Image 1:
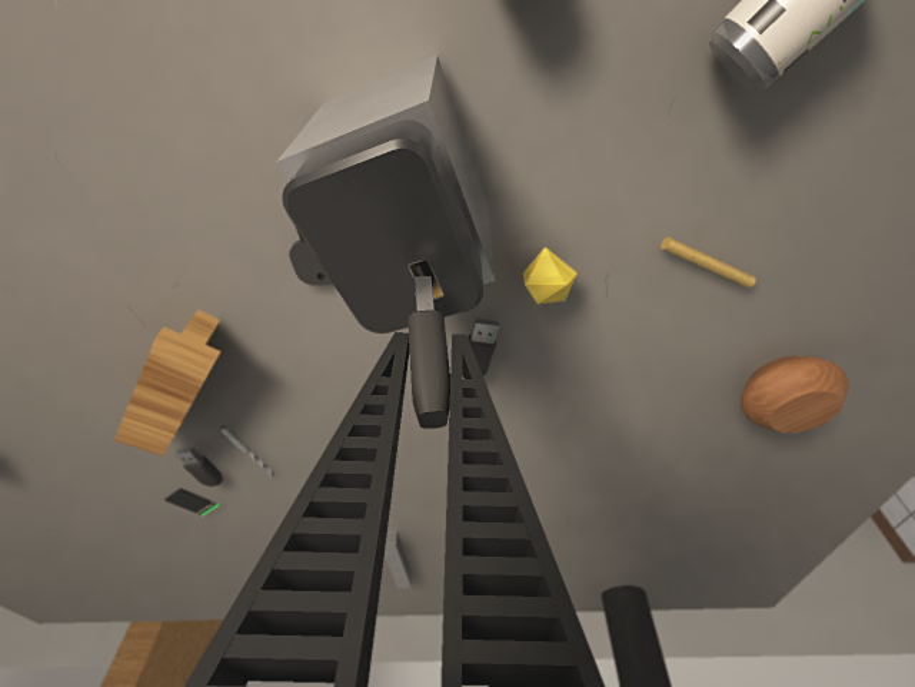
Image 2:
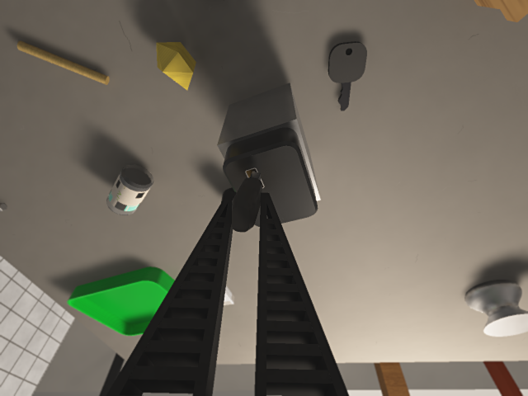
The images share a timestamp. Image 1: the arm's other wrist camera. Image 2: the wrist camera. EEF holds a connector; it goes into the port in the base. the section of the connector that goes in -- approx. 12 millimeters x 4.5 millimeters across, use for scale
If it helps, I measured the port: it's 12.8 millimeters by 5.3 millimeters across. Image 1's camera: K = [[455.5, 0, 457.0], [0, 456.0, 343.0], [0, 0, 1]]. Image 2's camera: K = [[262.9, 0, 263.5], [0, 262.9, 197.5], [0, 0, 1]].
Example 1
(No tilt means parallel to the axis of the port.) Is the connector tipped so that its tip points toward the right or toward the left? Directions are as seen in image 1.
Its tip points toward the left.
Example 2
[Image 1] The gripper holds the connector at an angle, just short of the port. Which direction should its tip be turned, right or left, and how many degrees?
Right, 8.3 degrees
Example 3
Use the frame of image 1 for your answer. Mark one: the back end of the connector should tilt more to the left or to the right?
left
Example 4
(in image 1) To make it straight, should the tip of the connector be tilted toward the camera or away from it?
The tip should be tilted 15.8° away from the camera.
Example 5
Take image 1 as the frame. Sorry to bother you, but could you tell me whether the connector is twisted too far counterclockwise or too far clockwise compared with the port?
Clockwise
